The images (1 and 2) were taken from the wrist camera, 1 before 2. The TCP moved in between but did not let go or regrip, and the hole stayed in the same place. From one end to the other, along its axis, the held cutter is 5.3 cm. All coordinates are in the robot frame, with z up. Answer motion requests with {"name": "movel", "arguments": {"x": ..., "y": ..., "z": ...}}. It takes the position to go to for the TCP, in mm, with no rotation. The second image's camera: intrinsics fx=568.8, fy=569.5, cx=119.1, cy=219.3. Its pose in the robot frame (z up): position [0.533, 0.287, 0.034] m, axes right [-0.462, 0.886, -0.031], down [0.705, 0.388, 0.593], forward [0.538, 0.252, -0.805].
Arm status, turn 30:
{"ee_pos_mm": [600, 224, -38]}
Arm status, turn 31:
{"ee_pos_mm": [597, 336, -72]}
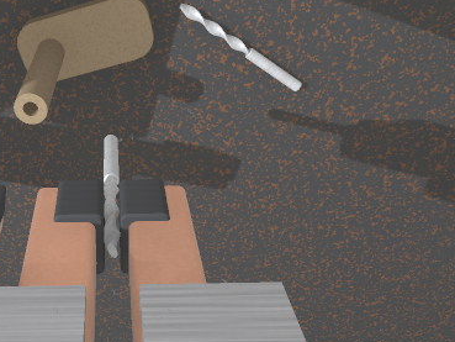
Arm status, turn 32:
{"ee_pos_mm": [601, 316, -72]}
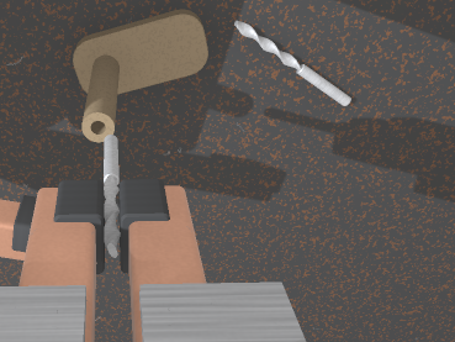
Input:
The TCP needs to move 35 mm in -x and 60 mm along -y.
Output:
{"name": "movel", "arguments": {"x": 566, "y": 256, "z": -72}}

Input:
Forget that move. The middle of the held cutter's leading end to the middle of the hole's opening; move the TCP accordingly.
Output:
{"name": "movel", "arguments": {"x": 602, "y": 312, "z": -79}}
